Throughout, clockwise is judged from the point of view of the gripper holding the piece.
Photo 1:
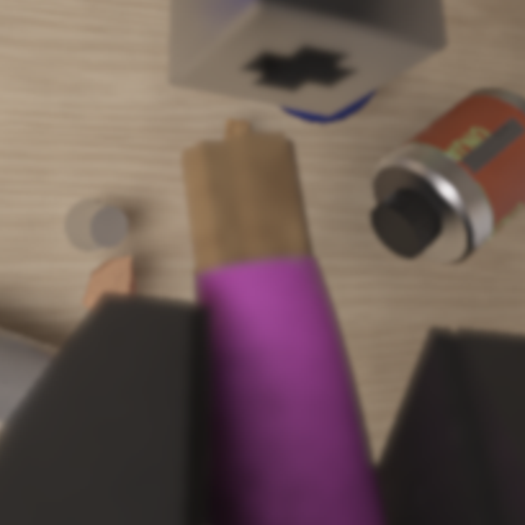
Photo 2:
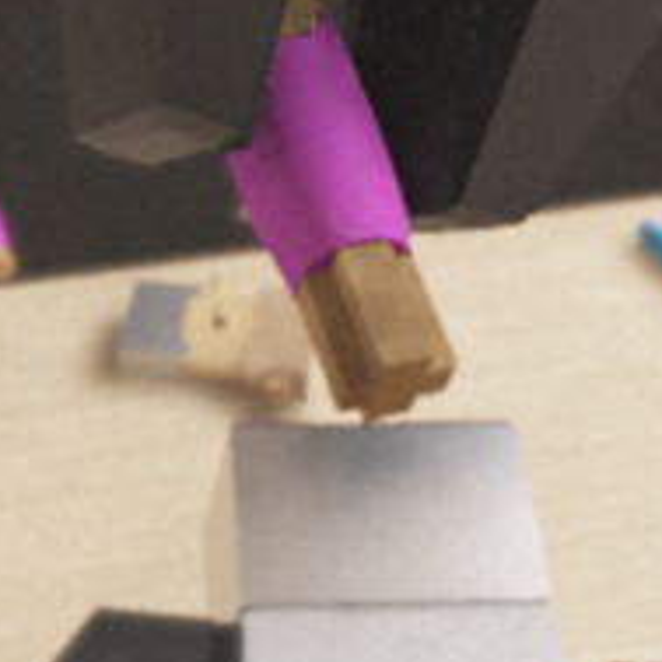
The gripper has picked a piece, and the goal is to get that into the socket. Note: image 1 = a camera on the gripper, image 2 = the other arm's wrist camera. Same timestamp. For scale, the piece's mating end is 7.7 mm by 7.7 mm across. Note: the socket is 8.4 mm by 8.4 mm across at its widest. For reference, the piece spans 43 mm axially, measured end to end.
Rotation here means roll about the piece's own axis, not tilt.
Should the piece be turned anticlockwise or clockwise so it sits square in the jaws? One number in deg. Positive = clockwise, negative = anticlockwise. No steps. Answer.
-25
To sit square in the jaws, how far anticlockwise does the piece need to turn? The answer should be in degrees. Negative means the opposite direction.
+25
